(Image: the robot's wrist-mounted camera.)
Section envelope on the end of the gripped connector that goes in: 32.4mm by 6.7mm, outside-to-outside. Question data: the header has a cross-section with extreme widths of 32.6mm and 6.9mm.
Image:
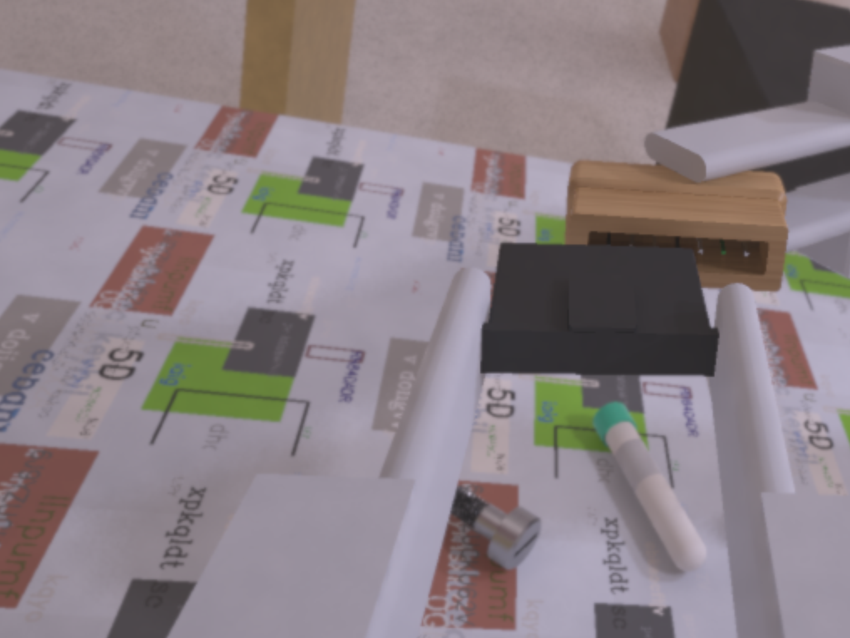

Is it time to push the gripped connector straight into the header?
Not yet. Tilt the gripped connector's tail end 4° left, pivoting on its leading end. Shift the gripped connector 14.1 mm right and 3.2 mm away from the camera. Then guide it straight in.
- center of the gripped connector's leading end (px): x=597, y=262
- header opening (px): x=678, y=253
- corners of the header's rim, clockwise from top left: x=588, y=230, x=769, y=241, x=765, y=275, x=586, y=265
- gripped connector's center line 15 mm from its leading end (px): x=599, y=307
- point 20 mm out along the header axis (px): x=682, y=308
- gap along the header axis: 9.7 mm
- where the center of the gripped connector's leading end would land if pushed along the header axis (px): x=599, y=237
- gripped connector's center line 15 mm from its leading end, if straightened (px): x=592, y=305
